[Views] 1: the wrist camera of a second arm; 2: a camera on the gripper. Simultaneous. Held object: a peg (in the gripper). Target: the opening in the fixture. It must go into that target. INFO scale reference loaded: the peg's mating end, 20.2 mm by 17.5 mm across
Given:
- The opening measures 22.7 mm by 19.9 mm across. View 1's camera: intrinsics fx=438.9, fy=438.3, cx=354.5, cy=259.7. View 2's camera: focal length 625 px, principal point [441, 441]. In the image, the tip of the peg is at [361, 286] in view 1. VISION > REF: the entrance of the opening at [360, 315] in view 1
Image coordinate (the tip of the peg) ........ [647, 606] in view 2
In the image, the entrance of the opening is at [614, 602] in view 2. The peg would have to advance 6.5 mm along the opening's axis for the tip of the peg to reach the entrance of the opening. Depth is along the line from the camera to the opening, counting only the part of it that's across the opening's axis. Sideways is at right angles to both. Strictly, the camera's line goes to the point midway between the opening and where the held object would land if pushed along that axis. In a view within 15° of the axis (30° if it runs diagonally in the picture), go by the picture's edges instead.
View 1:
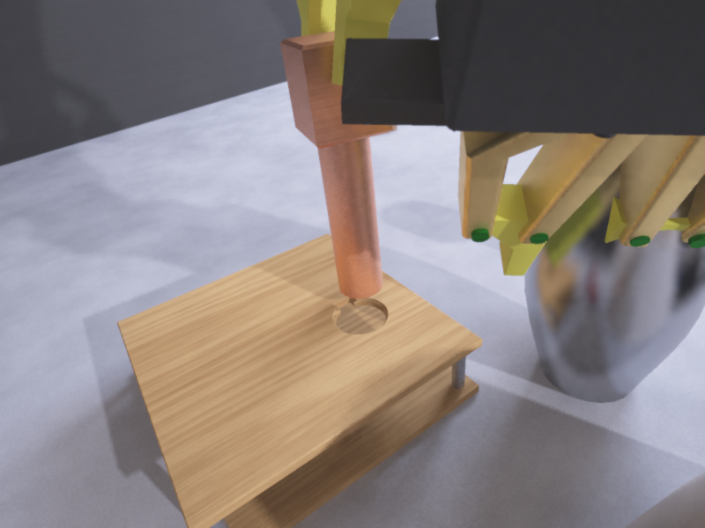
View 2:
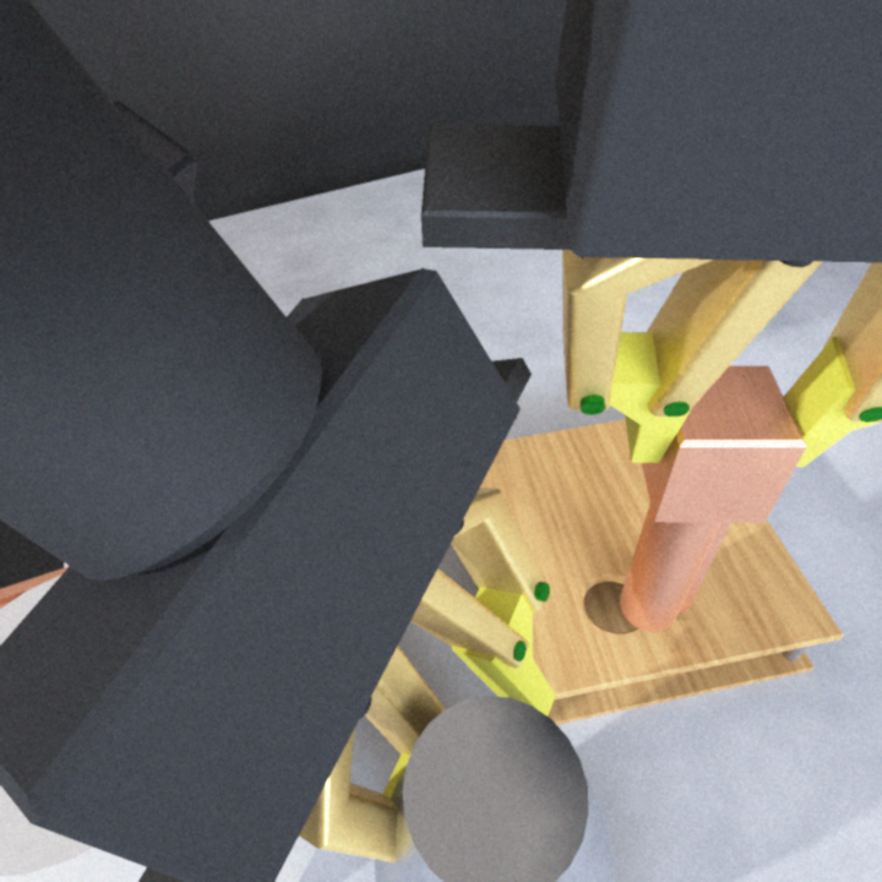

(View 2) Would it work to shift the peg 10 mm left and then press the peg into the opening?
Not yet. Roll the peg 13° counterclockwise, as seen from its tail end. Then make that move, and push it straight in.
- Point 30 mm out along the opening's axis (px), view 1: [351, 249]
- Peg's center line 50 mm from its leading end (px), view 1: [346, 167]
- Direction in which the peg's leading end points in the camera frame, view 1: [0.11, 0.83, 0.54]
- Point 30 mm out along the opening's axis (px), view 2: [630, 553]
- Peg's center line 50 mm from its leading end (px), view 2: [684, 513]
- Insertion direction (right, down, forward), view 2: [0.06, 0.68, 0.73]
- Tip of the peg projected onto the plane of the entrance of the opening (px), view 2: [644, 616]
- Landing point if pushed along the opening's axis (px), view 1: [362, 299]

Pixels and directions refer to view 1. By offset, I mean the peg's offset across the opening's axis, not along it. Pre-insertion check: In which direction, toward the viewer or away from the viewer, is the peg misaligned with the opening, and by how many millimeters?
Away from the viewer, 10 mm

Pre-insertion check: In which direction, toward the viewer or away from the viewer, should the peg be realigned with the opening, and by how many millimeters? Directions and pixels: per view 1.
Toward the viewer, 10 mm

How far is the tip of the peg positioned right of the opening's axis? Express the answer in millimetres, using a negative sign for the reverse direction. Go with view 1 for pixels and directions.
+2

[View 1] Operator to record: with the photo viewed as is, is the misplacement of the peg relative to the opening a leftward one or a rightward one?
Rightward
